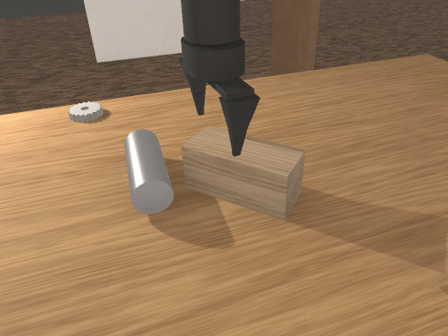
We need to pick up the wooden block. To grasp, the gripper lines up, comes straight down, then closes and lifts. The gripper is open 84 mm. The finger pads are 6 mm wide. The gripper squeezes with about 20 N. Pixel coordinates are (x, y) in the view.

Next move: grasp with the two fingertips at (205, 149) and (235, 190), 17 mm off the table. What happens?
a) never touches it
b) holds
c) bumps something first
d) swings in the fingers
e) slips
c
